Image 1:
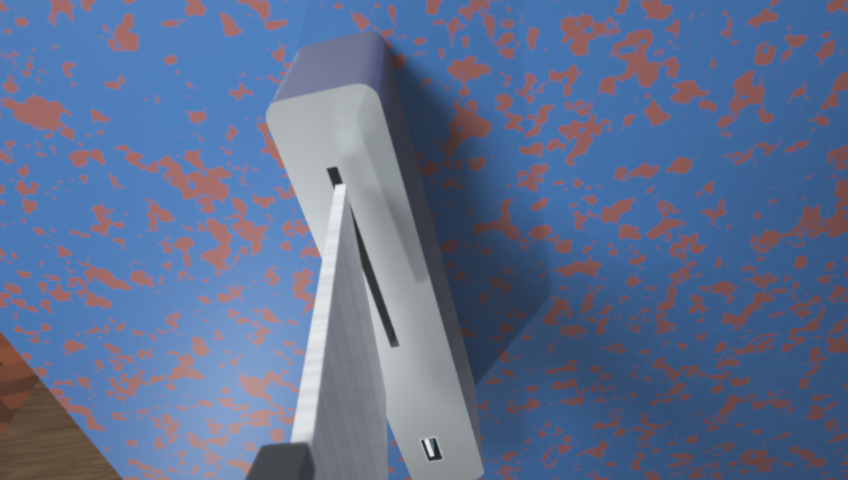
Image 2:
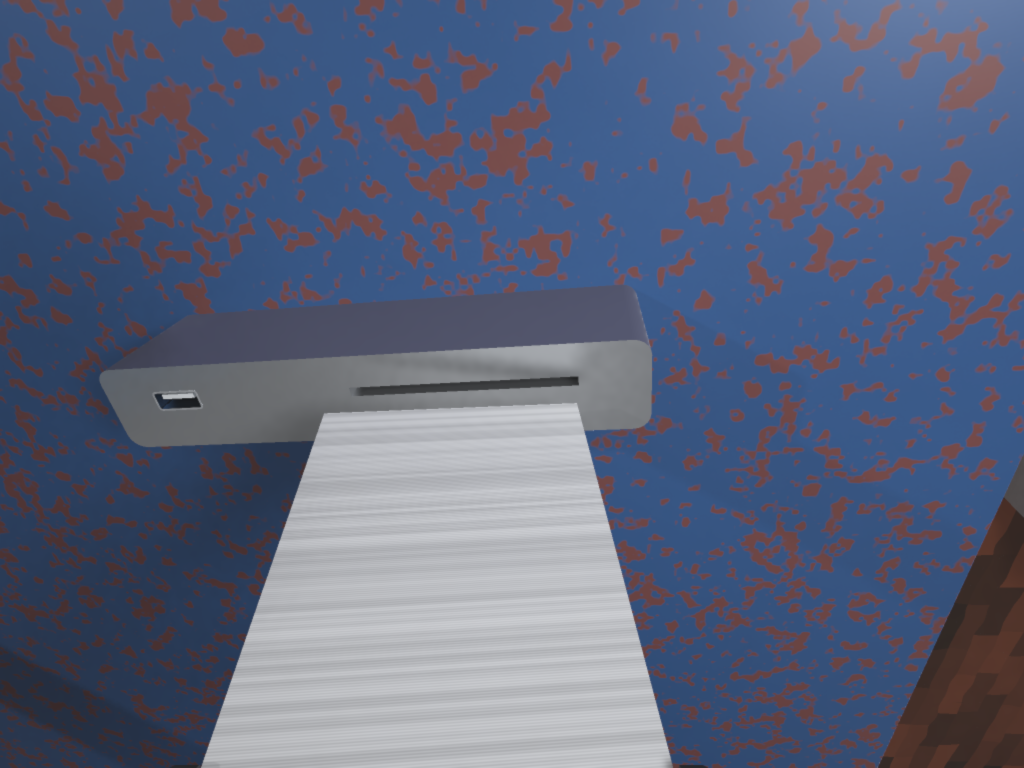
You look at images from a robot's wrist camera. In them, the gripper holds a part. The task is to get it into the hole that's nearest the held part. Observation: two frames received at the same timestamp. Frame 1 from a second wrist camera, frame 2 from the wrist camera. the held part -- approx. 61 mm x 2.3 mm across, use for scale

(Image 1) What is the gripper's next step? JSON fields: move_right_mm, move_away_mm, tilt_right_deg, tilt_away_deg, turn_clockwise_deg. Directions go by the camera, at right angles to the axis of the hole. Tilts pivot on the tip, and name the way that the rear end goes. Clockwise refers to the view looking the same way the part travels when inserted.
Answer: {"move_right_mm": 0.1, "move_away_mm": -0.1, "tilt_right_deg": -2, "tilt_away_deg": 10, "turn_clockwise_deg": -6}
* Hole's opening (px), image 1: (367, 267)
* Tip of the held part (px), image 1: (363, 298)
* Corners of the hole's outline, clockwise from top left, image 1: (326, 168), (337, 166), (399, 346), (391, 347)
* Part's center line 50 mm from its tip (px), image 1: (357, 454)
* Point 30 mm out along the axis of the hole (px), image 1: (358, 350)
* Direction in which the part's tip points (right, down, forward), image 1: [-0.08, -0.43, 0.90]
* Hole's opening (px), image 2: (461, 386)
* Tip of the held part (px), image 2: (452, 411)
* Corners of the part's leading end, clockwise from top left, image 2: (325, 412), (575, 402), (574, 410), (327, 420)
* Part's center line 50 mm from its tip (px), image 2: (445, 586)
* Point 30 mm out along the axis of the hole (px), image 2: (437, 455)
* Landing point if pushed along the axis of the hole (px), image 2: (461, 386)
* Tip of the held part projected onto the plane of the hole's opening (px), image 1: (366, 267)
